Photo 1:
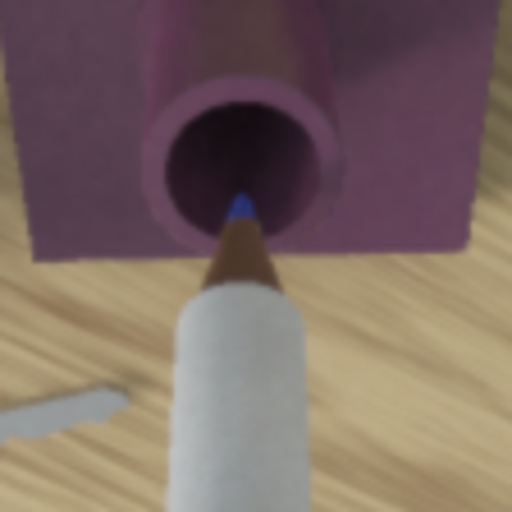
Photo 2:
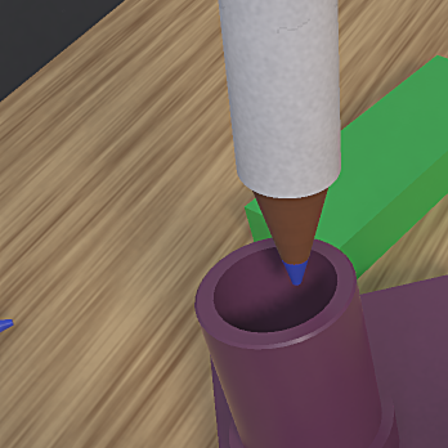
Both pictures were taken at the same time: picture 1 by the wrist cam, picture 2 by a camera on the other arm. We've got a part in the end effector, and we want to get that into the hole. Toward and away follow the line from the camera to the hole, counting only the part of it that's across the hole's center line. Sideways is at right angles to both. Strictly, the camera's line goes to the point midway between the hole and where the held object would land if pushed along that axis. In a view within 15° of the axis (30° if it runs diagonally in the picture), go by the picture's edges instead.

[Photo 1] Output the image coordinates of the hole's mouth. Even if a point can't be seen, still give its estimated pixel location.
[242, 174]
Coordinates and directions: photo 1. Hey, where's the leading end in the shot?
[242, 199]
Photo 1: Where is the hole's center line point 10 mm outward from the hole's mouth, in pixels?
[244, 222]
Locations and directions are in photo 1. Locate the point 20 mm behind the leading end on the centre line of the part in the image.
[241, 322]
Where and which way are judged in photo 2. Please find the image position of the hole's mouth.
[276, 287]
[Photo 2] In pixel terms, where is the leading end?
[296, 282]
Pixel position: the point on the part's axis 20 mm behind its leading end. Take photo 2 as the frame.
[290, 174]
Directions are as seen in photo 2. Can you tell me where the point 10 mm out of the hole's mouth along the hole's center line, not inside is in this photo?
[262, 236]
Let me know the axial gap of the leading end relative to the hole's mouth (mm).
0.2
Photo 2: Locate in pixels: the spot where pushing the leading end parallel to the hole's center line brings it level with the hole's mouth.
[297, 283]
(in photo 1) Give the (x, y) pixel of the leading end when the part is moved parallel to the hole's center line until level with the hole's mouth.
[242, 198]
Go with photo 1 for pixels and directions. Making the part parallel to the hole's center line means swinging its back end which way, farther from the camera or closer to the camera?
closer
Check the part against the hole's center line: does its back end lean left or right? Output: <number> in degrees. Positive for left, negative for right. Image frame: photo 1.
+1
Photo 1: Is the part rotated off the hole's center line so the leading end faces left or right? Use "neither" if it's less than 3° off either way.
neither
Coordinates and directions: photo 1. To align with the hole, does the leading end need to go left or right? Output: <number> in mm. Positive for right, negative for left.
+0.1
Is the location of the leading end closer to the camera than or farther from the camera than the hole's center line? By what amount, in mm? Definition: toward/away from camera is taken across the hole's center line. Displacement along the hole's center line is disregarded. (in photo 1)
3.0 mm farther
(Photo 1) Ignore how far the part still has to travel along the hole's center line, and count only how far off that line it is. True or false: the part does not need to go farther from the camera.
True
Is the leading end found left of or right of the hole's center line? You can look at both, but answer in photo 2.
right
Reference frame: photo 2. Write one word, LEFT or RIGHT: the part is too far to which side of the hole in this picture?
RIGHT
